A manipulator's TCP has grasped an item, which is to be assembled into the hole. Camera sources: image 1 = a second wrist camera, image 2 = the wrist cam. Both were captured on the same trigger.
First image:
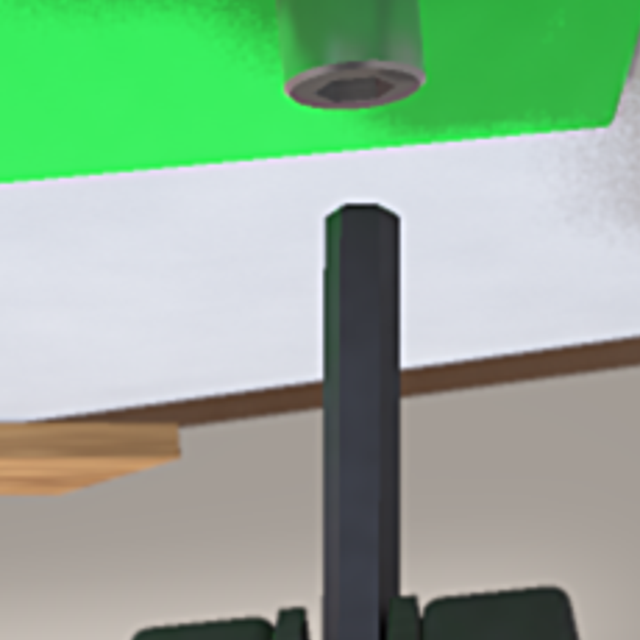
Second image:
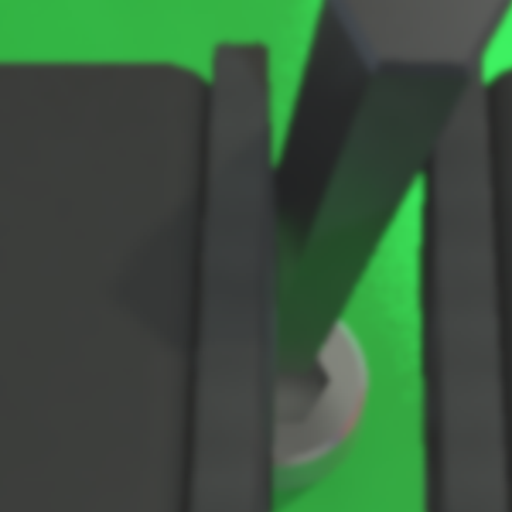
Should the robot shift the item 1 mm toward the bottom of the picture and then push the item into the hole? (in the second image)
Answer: No. Swing the item's tail end 5 degrees left and 5 degrees toward the top of the picture, pivoting on its tip. Then make that move, and slide it straight in.
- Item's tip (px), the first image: (362,213)
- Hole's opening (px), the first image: (355,89)
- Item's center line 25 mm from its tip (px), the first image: (361,565)
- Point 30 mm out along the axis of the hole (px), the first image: (393,517)
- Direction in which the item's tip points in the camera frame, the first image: [0.00, -1.00, 0.07]
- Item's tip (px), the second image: (282,330)
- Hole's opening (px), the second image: (279,378)
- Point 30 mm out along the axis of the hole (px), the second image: (268,219)
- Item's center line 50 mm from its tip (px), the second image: (394,59)
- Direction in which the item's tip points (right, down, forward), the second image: [-0.10, 0.19, 0.98]
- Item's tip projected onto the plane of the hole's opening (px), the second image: (284,367)
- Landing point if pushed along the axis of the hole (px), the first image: (351,93)
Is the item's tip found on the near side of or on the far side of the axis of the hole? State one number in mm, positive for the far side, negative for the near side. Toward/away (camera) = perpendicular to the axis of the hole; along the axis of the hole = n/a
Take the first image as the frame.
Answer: 1
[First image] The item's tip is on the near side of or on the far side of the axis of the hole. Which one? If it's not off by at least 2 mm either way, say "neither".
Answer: neither
